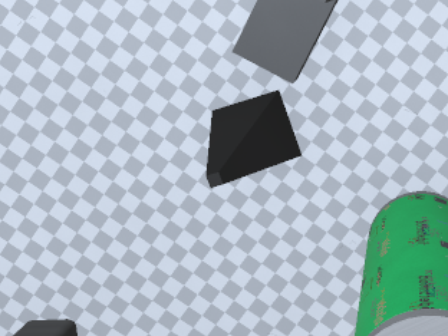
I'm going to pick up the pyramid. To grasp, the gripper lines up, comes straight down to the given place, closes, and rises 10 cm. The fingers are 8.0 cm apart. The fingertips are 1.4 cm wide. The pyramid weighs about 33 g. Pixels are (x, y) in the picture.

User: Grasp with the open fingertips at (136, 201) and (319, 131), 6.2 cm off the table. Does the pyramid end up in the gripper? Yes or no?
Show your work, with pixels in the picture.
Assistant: Way in: clear.
The fingers overlap it by 2.0 cm from their tips.
Width at the pads: 1.2 cm
Once gripped, the pads press on it about 10° from head-on.
Weight: about 33 g
Center of mass: (247, 144), 0.0 cm horizontally from the middle of where it's gripped
The pads can hold that.
Answer: Yes
